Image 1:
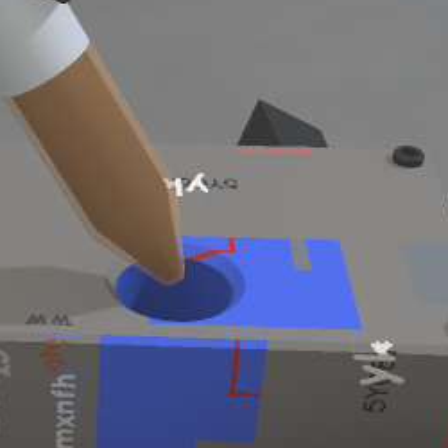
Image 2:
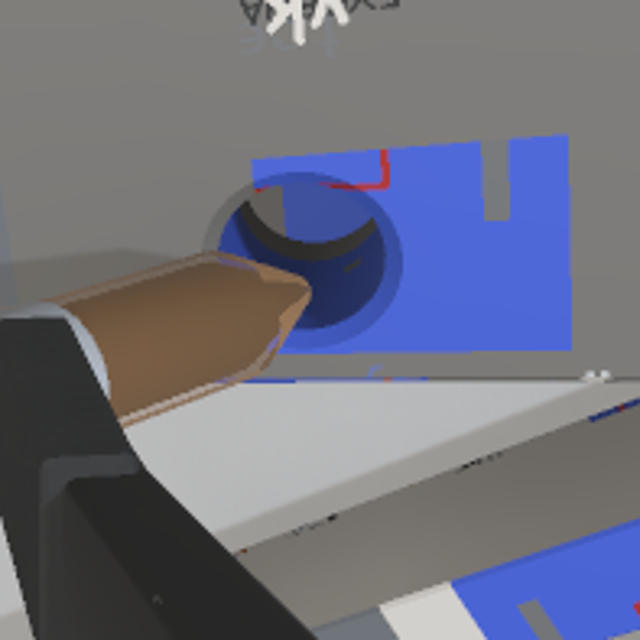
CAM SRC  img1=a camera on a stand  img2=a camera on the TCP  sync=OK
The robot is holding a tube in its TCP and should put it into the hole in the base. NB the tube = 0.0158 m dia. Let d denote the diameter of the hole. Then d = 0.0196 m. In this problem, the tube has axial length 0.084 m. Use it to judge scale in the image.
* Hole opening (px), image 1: (174, 280)
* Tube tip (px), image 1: (174, 278)
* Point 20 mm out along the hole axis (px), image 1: (182, 176)
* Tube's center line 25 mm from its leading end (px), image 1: (98, 155)
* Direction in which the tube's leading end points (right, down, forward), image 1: [0.53, 0.77, 0.35]
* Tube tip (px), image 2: (296, 290)
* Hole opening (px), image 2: (298, 262)
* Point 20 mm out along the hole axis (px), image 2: (288, 321)
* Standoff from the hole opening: 2 mm
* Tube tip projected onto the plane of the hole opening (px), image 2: (298, 284)
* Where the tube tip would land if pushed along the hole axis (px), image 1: (173, 290)
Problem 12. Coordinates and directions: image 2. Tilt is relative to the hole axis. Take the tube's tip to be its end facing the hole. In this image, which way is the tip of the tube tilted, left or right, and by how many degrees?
Right, 32 degrees
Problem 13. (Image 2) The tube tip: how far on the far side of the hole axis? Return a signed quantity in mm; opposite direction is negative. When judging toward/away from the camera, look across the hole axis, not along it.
3
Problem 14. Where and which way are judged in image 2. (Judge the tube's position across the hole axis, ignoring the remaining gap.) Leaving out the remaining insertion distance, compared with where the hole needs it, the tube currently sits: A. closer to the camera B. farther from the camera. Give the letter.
B
